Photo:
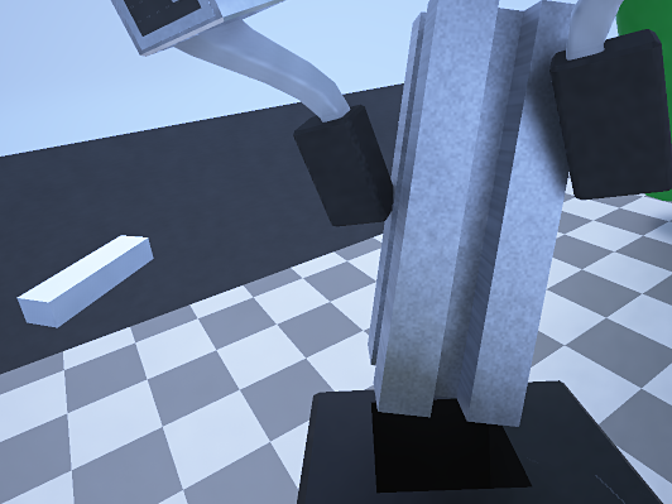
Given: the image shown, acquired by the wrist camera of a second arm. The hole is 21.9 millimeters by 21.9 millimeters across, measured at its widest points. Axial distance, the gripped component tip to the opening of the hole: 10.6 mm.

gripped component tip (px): (433, 380)
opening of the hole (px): (439, 438)
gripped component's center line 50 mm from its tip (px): (485, 62)
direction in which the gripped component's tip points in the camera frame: [-0.12, 0.98, 0.15]
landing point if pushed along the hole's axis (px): (436, 440)
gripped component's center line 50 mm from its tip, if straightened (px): (418, 61)
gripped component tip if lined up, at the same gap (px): (437, 378)
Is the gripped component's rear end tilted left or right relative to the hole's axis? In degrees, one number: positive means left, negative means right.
-11.1
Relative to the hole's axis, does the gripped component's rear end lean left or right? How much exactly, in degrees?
right, 11.1 degrees
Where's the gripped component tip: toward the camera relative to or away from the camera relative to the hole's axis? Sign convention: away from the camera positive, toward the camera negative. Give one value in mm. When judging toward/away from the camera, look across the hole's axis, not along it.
-0.5
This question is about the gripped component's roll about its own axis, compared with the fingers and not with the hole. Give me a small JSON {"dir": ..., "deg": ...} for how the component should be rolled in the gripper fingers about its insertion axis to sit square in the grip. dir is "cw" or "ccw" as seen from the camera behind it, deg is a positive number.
{"dir": "cw", "deg": 31.9}
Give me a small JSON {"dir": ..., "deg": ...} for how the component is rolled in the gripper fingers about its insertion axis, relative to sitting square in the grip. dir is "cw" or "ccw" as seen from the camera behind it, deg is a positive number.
{"dir": "ccw", "deg": 31.9}
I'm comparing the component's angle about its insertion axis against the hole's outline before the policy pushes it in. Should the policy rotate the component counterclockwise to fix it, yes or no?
No.
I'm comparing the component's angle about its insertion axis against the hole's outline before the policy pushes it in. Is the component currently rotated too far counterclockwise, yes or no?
Yes.
